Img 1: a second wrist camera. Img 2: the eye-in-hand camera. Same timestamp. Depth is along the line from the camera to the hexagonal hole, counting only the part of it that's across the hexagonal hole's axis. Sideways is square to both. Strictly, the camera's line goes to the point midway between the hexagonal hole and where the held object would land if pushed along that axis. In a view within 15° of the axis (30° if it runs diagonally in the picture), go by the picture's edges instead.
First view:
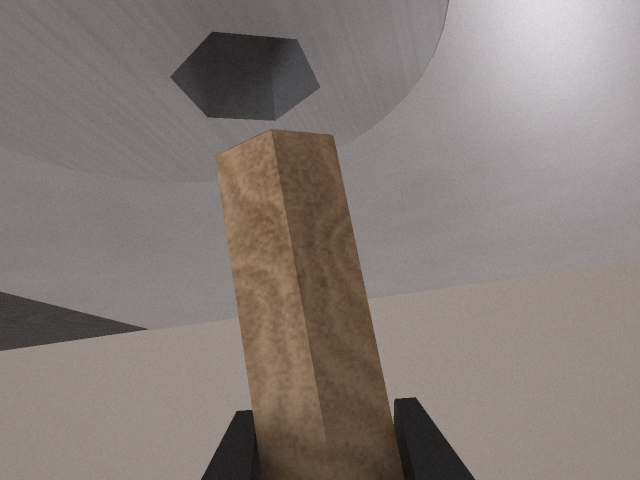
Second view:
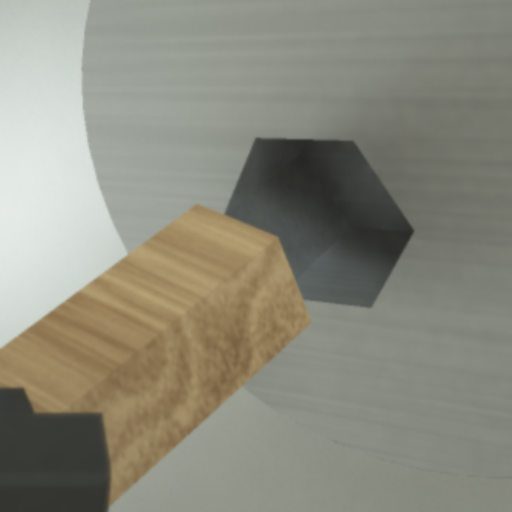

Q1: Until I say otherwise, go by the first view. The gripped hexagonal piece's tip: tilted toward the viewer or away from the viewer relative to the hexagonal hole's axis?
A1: toward
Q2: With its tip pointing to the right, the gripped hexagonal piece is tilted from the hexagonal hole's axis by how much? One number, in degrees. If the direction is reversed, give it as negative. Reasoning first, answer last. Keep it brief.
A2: Tip at x=276, y=157
50 mm back along its center line: x=323, y=421
If it were straight, that would be at x=298, y=427
The difference has a component of 26.9 px to the right
At about 5.92 px/mm, that's 26.9 / 5.92 = 4.5 mm
Its tail end leans asin(4.5 / 50) = 5° that way, so its tip points to the left
So: -5
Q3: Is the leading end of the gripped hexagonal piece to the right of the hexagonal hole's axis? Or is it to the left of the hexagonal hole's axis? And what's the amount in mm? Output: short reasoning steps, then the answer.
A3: Tip at x=276, y=157, hexagonal hole at x=248, y=82
Gap along the axis ≈ 14.8 mm
Pushed straight in, it lands at x=271, y=93
Its miss has a component of 22.9 px to the right
Scale that way ≈ 5.01 px/mm
Offset = 22.9 / 5.01 = 4.6 mm
So: right, 4.6 mm
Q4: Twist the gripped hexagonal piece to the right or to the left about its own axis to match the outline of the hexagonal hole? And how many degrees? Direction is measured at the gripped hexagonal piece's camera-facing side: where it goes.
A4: left, 16 deg
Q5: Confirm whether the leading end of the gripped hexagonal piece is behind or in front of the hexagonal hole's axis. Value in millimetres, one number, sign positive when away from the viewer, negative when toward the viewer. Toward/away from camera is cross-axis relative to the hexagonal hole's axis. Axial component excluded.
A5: 3.7
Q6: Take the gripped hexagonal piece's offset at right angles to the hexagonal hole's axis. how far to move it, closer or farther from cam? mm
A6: closer, 3.7 mm
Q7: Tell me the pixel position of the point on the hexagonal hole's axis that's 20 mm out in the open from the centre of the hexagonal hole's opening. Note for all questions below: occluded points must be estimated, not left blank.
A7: x=253, y=173
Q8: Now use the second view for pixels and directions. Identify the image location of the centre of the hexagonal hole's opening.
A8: x=313, y=223
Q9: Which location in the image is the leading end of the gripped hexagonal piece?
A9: x=234, y=283
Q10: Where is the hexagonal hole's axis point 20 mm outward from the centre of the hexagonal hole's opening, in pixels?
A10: x=245, y=284
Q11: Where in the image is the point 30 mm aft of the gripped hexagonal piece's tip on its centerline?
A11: x=95, y=397
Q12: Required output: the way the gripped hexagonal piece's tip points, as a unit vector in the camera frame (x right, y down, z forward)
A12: [0.68, -0.47, 0.56]
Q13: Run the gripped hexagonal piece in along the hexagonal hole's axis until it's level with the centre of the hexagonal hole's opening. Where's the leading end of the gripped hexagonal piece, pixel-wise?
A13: x=283, y=239
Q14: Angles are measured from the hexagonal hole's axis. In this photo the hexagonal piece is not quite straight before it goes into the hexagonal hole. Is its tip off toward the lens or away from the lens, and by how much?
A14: Toward the lens, 7°
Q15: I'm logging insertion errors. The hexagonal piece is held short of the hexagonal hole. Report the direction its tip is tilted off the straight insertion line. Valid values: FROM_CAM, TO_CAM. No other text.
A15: TO_CAM
